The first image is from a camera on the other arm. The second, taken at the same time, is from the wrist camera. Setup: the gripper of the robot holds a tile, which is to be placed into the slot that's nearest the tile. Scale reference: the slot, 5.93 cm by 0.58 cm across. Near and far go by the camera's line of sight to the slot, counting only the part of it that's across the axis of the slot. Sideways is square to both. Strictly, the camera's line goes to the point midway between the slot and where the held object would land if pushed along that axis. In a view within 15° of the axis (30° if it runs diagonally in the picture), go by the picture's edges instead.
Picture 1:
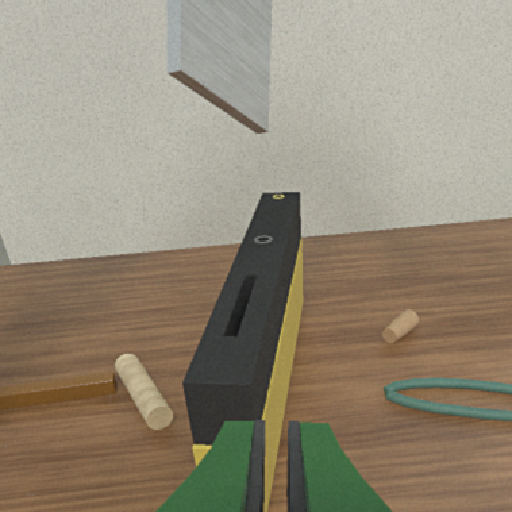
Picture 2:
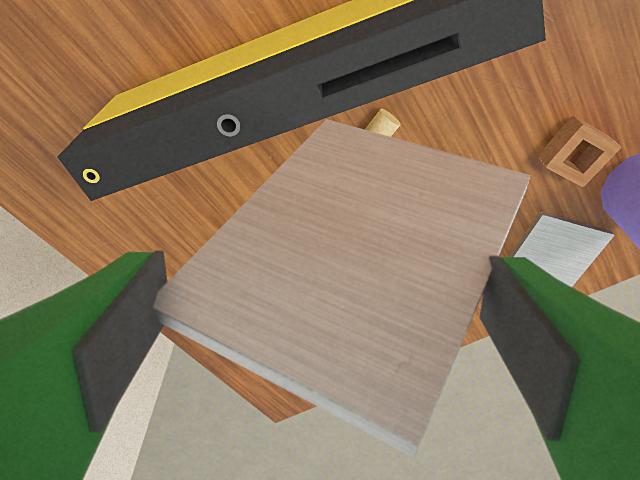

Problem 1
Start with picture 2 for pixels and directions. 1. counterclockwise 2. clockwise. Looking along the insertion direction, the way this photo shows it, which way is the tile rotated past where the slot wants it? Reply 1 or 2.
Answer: 2

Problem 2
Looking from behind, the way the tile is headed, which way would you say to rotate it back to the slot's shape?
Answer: Counterclockwise.

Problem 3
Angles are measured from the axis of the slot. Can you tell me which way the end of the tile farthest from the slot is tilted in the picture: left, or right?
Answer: Left

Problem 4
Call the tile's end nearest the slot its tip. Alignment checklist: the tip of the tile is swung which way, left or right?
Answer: right
